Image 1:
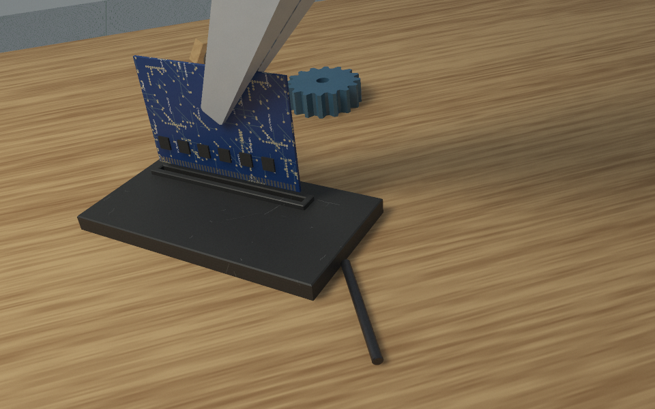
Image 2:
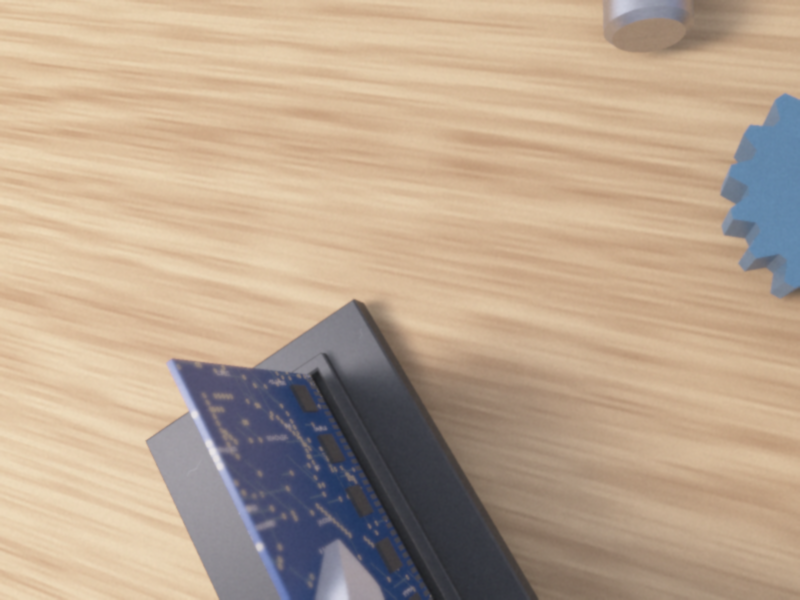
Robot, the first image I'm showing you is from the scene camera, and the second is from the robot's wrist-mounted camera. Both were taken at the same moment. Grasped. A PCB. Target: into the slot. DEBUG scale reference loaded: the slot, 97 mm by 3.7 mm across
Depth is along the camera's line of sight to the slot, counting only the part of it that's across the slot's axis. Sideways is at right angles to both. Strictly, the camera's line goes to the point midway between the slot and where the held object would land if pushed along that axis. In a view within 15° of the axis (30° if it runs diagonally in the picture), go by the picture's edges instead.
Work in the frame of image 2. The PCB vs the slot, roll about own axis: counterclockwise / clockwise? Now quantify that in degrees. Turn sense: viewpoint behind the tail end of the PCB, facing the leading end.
0 degrees
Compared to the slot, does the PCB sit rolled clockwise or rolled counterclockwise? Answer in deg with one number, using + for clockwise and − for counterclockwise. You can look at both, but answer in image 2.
0
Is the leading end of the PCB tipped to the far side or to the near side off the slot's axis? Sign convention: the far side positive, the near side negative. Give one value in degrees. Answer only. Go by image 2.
0
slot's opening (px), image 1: [227, 181]
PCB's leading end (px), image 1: [226, 175]
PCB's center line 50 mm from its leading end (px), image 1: [210, 91]
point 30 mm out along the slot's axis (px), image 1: [218, 133]
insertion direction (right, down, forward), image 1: [0.08, 0.84, 0.54]
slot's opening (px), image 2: [400, 535]
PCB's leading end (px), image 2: [396, 538]
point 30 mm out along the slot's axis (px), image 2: [361, 557]
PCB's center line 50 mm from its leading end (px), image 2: [318, 581]
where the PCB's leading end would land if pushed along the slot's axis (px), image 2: [400, 535]
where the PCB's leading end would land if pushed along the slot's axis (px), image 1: [227, 181]
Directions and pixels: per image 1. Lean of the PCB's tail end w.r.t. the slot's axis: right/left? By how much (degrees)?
0 degrees
